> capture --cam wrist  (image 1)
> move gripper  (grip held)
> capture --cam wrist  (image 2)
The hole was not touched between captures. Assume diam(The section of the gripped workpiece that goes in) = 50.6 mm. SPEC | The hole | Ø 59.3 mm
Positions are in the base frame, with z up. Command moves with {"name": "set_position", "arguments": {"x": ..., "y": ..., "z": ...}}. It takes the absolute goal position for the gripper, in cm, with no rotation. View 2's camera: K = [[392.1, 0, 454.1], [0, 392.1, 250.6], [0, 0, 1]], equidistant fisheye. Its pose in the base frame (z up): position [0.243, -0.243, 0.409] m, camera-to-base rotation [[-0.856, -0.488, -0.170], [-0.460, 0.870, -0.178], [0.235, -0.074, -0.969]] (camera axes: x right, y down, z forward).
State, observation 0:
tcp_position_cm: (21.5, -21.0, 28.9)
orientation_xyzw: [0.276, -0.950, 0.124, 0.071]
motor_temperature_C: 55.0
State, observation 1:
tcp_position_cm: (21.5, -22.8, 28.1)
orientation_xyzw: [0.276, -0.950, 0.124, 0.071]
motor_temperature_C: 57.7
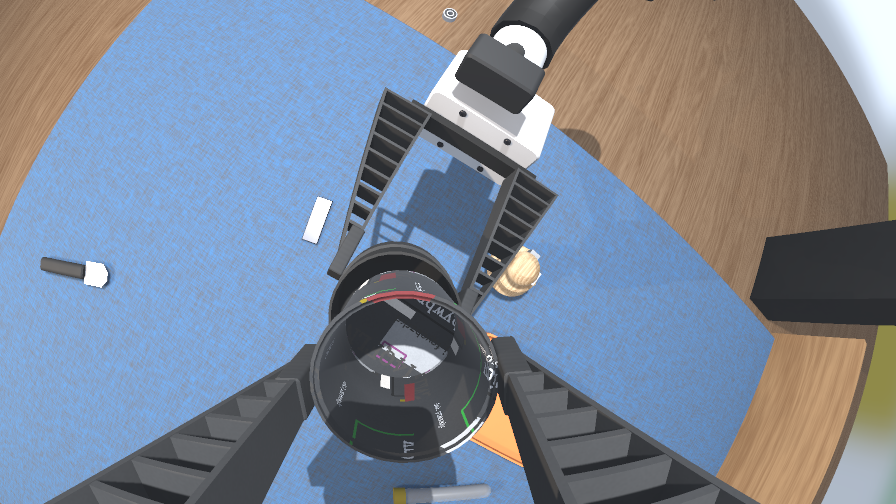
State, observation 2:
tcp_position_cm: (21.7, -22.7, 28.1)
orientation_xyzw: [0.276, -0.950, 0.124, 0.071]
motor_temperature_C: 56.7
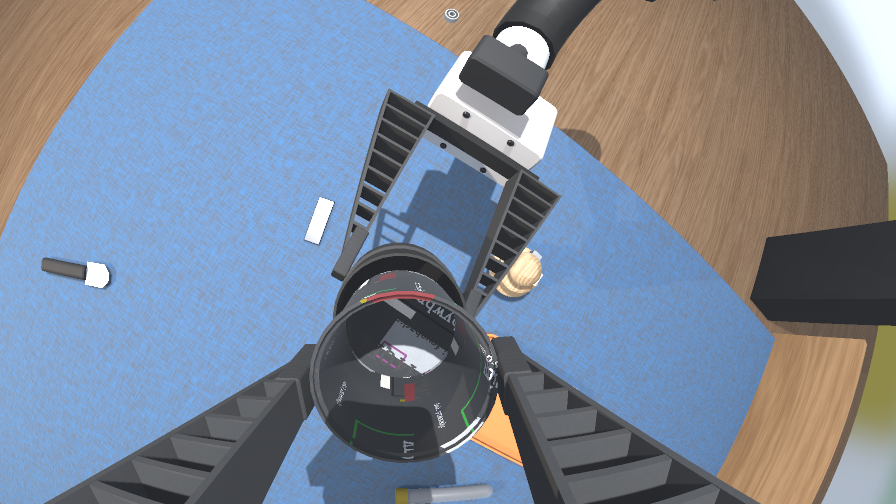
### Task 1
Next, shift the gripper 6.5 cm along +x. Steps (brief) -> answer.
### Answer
Now at (21.7, -22.7, 28.1)
Move by (6.5, 0.0, 0.0)
x: 21.7 + 6.5 = 28.2
y: -22.7 + 0.0 = -22.7
z: 28.1 + 0.0 = 28.1
Answer: {"name": "set_position", "arguments": {"x": 28.2, "y": -22.7, "z": 28.1}}

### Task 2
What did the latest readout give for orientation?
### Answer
[0.276, -0.950, 0.124, 0.071]
